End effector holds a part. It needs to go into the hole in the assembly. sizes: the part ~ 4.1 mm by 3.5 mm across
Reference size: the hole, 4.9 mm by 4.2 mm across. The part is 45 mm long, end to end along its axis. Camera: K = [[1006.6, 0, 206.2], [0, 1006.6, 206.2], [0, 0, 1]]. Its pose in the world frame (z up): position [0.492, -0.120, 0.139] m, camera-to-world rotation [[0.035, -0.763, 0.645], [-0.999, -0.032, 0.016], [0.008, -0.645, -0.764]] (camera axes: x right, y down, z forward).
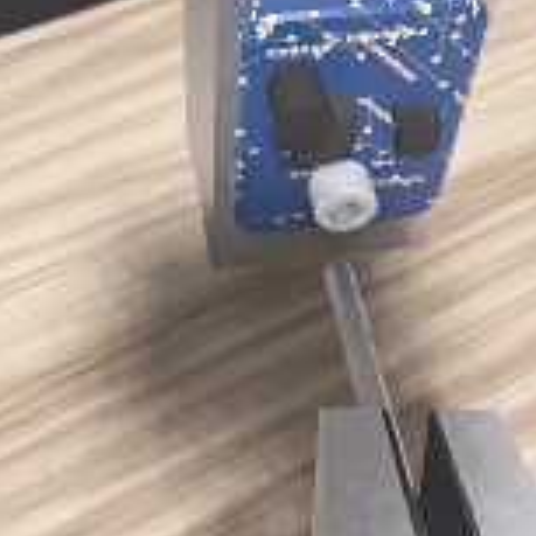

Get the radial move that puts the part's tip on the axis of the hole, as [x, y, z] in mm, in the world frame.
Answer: [0.7, -3.7, -0.1]

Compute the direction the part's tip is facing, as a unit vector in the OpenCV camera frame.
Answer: [-0.13, -0.76, 0.64]

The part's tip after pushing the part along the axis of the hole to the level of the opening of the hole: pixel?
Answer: (322, 214)

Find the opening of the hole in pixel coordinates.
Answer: (347, 212)

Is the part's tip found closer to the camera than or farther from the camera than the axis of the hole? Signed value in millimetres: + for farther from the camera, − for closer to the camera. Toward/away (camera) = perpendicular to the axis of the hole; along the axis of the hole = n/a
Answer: -1.2

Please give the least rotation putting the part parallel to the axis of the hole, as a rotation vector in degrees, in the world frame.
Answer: [0, 0, 0]

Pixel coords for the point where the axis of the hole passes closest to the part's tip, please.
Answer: (363, 267)

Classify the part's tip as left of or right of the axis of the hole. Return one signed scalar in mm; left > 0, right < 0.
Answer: 3.6

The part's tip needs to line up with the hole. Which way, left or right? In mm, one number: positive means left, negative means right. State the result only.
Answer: -3.6

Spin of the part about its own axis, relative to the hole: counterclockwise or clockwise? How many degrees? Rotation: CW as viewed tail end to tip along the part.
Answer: Hard to tell from this view: probably between 38.0° clockwise and 10.0° counterclockwise. I'd look again from closer, or from another side.

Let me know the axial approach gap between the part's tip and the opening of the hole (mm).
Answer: 10.1 mm

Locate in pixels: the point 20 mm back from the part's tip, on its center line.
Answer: (371, 394)

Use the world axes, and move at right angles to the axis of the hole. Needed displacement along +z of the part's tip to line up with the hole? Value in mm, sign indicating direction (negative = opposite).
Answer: -0.1
